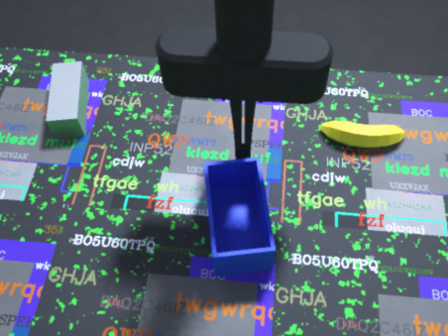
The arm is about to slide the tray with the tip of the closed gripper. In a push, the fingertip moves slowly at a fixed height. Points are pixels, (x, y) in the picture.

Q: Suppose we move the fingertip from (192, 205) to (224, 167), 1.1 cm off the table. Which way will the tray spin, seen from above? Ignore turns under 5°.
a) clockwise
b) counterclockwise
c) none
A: a
